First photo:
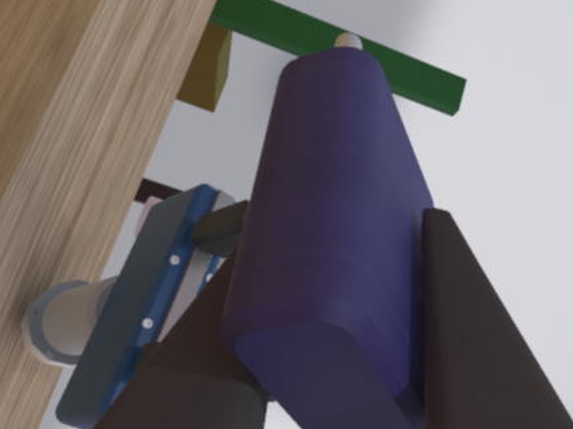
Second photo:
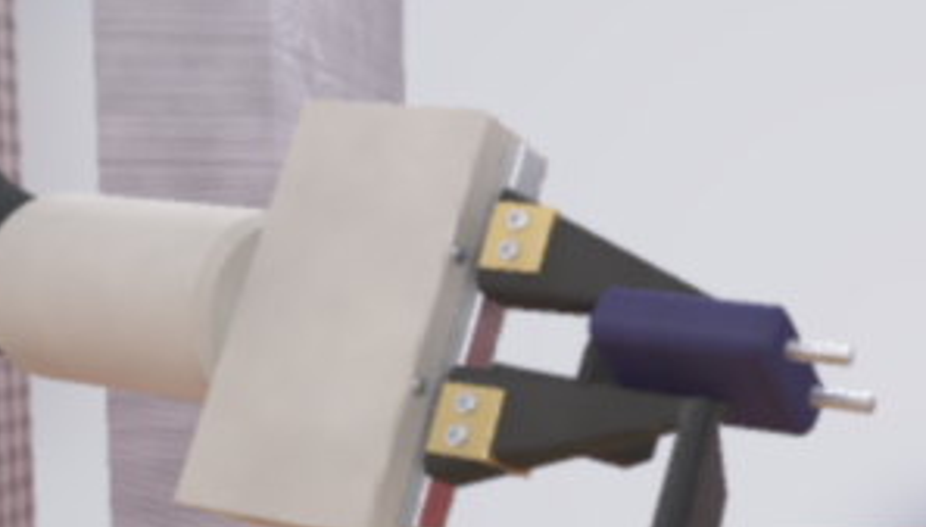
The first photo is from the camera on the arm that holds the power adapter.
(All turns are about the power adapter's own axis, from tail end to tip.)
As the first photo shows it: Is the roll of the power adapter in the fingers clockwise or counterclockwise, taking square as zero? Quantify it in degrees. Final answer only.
Counterclockwise, 18°
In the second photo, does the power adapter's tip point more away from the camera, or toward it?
Toward
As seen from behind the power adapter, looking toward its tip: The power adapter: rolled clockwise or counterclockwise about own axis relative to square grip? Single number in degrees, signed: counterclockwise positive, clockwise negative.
+18
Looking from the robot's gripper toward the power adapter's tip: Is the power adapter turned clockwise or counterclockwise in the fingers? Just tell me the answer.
Counterclockwise
